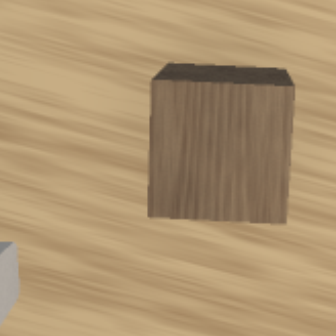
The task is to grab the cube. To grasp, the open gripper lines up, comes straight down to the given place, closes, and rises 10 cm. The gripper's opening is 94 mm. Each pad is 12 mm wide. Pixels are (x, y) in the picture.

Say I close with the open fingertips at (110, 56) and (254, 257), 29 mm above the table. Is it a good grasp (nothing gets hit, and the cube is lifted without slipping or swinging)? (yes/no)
no
